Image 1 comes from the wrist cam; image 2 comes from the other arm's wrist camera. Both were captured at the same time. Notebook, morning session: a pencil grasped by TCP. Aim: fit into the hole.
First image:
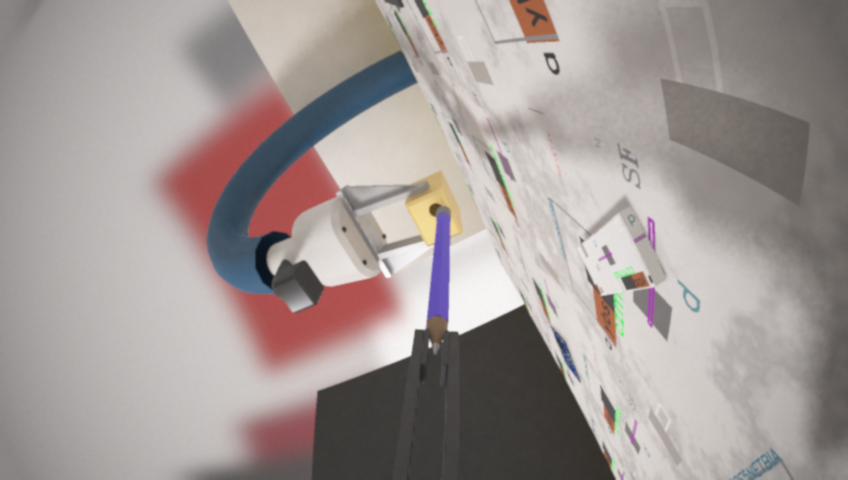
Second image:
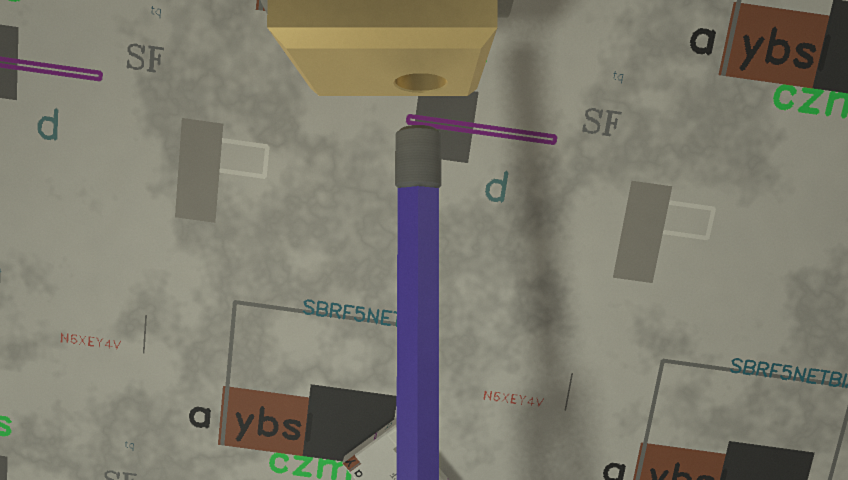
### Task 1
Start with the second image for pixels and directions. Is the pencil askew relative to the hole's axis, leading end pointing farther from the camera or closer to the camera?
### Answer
Farther
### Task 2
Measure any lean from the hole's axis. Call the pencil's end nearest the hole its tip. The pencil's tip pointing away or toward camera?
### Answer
away
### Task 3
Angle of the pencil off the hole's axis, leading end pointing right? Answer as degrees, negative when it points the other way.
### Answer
0
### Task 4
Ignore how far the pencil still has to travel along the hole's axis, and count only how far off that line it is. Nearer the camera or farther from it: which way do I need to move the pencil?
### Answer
Nearer the camera.
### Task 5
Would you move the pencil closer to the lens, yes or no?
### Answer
Yes
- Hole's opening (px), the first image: x=436, y=210
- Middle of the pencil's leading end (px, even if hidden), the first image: x=443, y=212
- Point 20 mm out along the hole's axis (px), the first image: x=435, y=221
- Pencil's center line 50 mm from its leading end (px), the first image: x=441, y=245
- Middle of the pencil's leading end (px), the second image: x=418, y=130
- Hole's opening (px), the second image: x=420, y=83
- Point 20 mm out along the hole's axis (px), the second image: x=420, y=179
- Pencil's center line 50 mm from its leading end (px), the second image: x=417, y=359
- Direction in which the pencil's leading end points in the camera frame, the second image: [0.00, -1.00, 0.05]
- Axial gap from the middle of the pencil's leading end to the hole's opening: 8.3 mm
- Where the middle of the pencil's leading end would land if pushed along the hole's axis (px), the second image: x=418, y=92
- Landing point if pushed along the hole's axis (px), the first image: x=443, y=207
